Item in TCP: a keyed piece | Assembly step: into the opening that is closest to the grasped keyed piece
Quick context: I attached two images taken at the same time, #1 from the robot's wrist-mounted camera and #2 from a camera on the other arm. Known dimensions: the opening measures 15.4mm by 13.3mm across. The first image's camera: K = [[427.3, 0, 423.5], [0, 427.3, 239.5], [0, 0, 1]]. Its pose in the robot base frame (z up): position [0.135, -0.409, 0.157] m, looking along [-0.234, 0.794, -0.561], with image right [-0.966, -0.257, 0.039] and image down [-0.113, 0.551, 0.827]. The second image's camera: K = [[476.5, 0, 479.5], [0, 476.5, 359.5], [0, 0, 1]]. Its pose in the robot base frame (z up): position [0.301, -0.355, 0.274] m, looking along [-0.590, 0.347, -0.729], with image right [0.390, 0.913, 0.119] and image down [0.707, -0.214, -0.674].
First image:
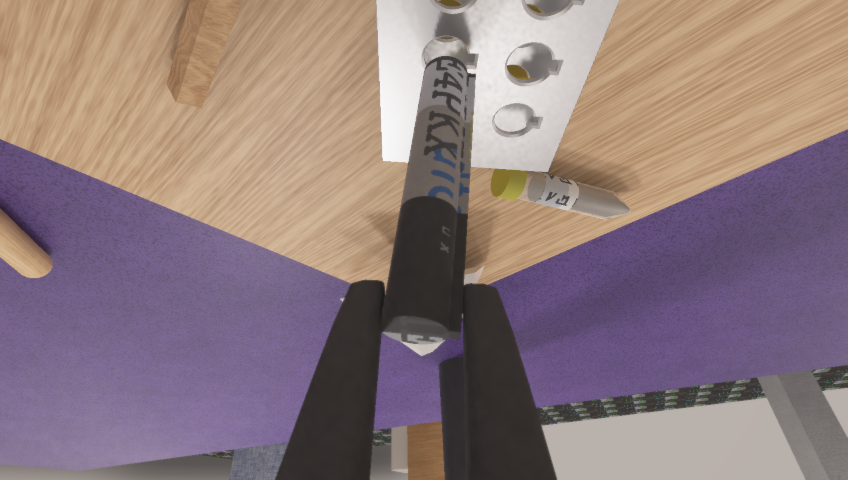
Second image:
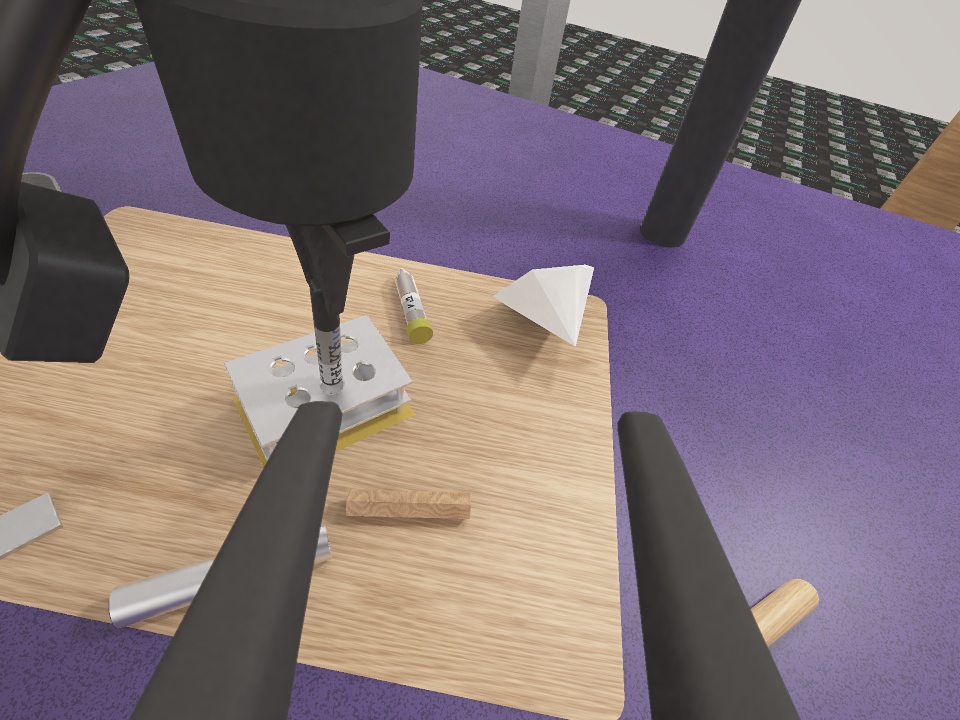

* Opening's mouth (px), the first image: (446, 59)
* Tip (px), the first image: (445, 76)
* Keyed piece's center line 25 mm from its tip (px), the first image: (438, 135)
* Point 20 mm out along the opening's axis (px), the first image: (444, 102)
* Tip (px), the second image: (331, 376)
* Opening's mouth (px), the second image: (332, 384)
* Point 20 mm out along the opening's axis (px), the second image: (329, 364)
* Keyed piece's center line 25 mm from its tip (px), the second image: (329, 351)
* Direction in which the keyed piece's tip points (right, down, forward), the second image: [-0.20, 0.58, 0.79]
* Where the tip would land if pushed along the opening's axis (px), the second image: (332, 384)
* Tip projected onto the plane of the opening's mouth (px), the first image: (446, 59)
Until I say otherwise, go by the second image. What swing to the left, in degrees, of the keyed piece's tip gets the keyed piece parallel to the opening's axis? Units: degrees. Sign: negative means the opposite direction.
-1
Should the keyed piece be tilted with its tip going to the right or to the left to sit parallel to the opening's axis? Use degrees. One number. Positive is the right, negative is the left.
+1
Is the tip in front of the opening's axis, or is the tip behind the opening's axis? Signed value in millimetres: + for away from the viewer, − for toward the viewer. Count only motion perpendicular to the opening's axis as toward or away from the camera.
0
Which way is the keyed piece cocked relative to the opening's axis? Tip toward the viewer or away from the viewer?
Away
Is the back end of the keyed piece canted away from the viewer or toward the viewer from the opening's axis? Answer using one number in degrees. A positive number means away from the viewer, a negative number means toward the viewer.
-3
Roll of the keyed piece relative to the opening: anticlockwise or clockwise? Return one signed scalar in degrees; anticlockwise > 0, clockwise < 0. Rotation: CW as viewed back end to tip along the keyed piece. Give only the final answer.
+2
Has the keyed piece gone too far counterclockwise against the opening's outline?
Yes
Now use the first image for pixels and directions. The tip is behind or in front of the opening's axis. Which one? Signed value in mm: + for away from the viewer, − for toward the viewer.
0
